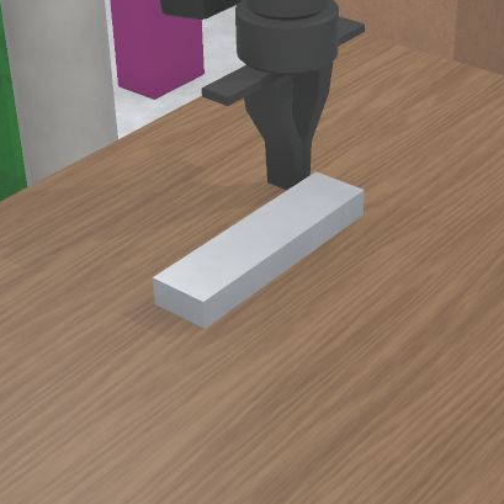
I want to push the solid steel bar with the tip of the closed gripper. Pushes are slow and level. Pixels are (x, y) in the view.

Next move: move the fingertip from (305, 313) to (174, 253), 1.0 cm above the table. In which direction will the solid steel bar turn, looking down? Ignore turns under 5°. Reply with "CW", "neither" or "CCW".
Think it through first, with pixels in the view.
In the view, it goes mostly left.
The center of mass is at (264, 244).
The push's line passes below the center of mass.
Pushing left, below the center of mass, turns it clockwise.
Answer: CW
